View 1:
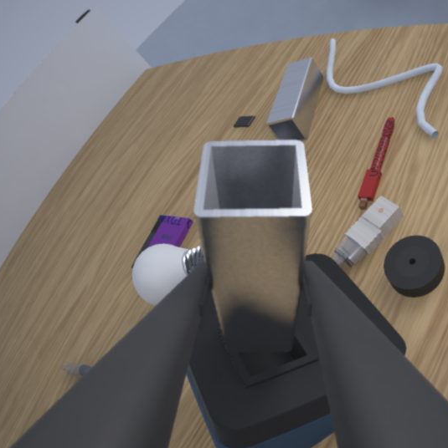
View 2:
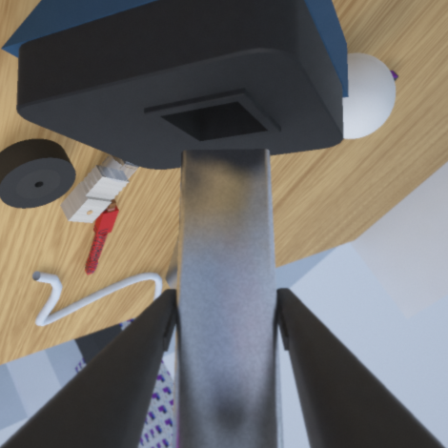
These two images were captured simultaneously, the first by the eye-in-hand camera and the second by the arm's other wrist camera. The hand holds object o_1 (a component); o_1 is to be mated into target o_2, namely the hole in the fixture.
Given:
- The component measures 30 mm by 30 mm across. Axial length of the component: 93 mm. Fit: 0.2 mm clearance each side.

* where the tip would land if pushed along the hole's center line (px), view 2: (226, 121)
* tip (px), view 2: (226, 171)
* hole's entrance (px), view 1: (266, 343)

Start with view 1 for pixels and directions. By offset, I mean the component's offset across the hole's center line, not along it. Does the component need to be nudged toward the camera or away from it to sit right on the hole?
Away from it
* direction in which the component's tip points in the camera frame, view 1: [0.02, 0.64, 0.77]
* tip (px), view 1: (258, 322)
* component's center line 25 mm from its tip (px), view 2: (226, 235)
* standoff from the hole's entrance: 18.8 mm
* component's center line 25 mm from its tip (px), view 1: (257, 296)

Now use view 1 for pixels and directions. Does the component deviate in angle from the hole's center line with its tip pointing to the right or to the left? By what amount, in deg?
0.4 degrees right

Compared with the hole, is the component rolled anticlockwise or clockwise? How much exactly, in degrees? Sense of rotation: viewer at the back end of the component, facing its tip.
23.9 degrees clockwise

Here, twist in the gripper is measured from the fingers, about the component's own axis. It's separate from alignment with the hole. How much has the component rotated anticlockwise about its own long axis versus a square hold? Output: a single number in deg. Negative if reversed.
0.0

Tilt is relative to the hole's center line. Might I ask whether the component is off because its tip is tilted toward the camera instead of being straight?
No
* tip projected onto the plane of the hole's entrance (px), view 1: (259, 346)
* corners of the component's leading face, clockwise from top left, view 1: (227, 294), (290, 293), (292, 351), (225, 352)
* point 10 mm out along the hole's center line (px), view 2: (216, 149)
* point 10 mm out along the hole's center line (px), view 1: (266, 331)
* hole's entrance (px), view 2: (216, 123)

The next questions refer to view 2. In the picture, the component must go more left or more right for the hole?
More left

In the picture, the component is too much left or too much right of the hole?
Too much right

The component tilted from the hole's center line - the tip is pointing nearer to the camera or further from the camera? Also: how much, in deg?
15.0 degrees further

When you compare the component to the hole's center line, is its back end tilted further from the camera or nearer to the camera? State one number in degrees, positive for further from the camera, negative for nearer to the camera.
-15.0
